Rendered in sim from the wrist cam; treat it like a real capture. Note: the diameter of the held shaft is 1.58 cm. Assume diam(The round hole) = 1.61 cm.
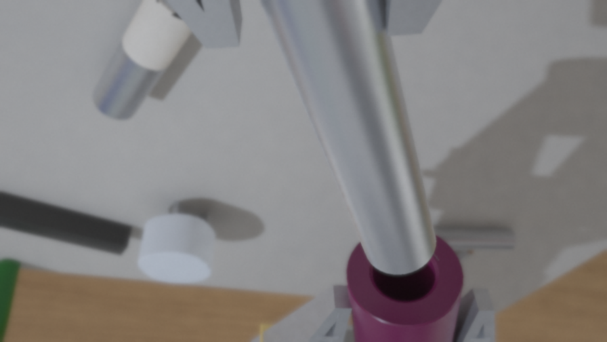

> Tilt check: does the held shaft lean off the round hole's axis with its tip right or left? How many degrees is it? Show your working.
Tip at (399, 242)
50 mm back along its center line: (342, 63)
If it were straight, that would be at (402, 52)
The difference has a component of 59.8 px left
At about 6.77 px/mm, that's 59.8 / 6.77 = 8.8 mm
Its tail end leans asin(8.8 / 50) = 10° that way, so its tip points right
So: 10° right

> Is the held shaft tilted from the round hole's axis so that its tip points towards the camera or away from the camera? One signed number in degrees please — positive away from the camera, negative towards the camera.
2

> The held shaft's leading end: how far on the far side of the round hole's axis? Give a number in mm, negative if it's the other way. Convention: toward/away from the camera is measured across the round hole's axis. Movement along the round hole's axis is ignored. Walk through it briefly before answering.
Tip at (399, 242), round hole at (403, 271)
Gap along the axis ≈ 21.6 mm
Pushed straight in, it lands at (398, 290)
Its miss has a component of 19.4 px towards the camera
Scale that way ≈ 3.49 px/mm
Offset = 19.4 / 3.49 = 5.6 mm
So: -5.6

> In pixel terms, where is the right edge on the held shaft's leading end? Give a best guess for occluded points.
(436, 240)

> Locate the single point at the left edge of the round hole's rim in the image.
(372, 269)

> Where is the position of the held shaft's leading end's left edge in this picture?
(364, 244)

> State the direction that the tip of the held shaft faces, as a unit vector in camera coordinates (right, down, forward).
[0.31, 0.64, 0.71]
